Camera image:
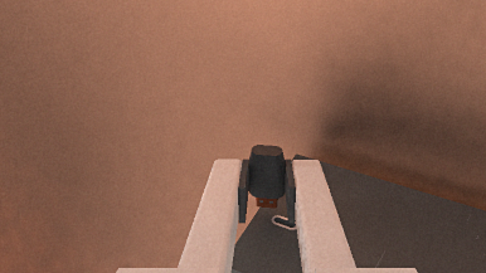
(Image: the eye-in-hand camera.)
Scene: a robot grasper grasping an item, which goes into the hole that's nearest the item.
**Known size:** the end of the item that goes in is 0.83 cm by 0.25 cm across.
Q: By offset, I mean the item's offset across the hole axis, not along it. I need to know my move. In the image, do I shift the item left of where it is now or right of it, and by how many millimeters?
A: Right of it, 6.8 mm
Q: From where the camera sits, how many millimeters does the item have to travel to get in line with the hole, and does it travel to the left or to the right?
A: 6.8 mm, to the right
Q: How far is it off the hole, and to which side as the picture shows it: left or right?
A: 6.8 mm to the left
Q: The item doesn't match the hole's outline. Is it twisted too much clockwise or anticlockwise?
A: anticlockwise
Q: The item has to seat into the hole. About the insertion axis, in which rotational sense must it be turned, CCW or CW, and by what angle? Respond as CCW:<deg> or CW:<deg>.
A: CW:19
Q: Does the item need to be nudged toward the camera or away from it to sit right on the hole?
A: Toward it
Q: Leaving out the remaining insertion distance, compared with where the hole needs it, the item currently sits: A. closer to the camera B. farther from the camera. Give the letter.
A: B
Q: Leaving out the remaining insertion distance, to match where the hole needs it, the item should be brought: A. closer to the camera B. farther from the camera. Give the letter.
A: A
